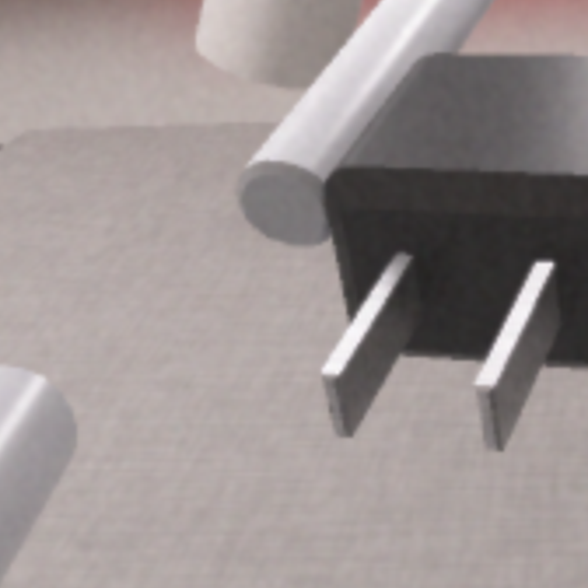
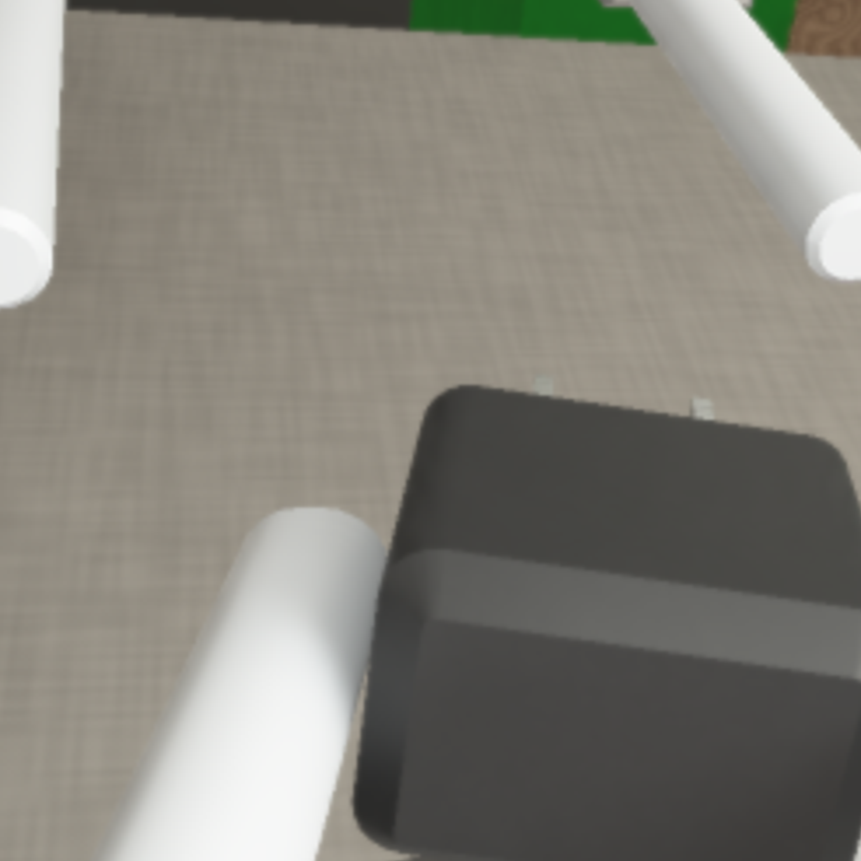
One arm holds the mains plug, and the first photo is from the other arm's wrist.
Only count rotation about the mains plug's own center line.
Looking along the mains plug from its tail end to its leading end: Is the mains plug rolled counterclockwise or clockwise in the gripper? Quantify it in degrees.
10° clockwise
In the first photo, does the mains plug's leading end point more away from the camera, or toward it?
toward
